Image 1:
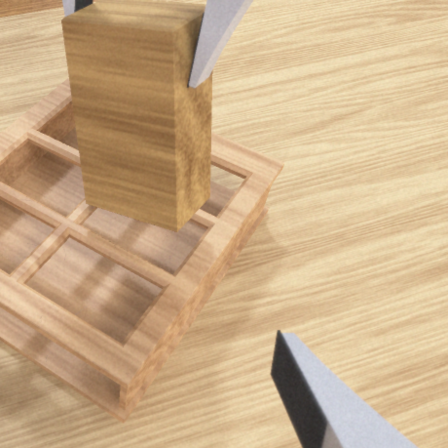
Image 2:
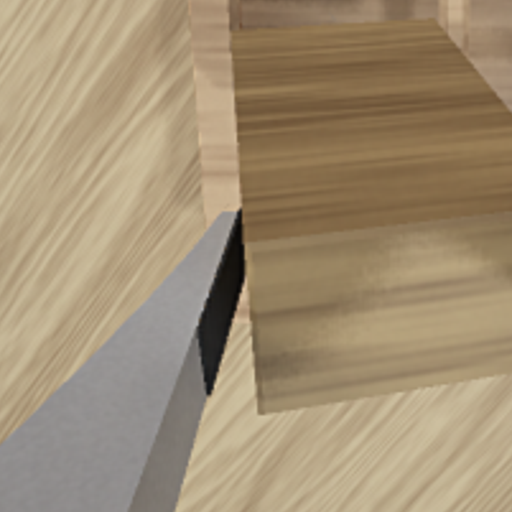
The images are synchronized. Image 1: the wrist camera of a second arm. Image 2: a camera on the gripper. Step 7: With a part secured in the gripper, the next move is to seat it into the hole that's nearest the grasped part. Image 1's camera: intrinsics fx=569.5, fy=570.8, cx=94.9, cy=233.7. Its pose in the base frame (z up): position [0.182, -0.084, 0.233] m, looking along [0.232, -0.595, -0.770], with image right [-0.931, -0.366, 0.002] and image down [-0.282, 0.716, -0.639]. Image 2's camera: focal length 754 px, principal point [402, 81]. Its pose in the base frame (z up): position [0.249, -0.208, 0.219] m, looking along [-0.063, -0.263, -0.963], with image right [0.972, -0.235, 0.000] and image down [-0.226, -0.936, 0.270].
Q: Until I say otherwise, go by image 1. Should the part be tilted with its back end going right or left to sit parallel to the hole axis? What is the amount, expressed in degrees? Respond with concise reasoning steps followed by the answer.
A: Tip at [147, 202]
50 mm back along its center line: [141, 93]
If it were straight, that would be at [157, 109]
The difference has a component of 18.0 px left
At about 2.65 px/mm, that's 18.0 / 2.65 = 6.8 mm
Its back end leans asin(6.8 / 50) = 8° that way, so its tip points right
So: right, 8°
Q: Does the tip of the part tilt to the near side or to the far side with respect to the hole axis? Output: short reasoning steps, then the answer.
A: If it were straight, the part would be seen about 43° from end-on
It's seen about 57° from end-on
Its back end leans 57 - 43 = 14° to the far side, so its tip points to the near side
So: near side
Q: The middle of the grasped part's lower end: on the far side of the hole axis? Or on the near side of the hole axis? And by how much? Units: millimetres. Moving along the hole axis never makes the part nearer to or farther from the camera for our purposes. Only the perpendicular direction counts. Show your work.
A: Image 1: tip at [147, 202], hole at [144, 222]
Image 2: tip at [335, 81], hole at [339, 62]
Let g be the gap along the axis, d the offset away from image 1's camera, and s the offset to the right in image 1
s ≈ 0.5 mm
In image 1 it looks 9.1 mm out along the axis: 0.66 g + 0.75 d = 9.1
In image 2 it looks 0.5 mm across the axis (right is positive): 0.72 d - 0.69 s = 0.5
Solving: g = 12.5 mm, d = 1.2 mm
So: far side, 1.2 mm
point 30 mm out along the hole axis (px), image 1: [149, 175]
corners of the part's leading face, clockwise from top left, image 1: [89, 204], [122, 176], [207, 199], [176, 232]
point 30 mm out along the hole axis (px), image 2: [328, 98]
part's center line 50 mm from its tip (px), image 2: [377, 195]
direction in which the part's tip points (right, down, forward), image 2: [-0.22, -0.39, 0.89]
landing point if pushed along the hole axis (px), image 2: [340, 68]
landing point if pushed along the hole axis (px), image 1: [145, 220]
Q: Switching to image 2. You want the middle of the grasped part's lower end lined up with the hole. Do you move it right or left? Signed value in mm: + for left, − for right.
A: 0.5
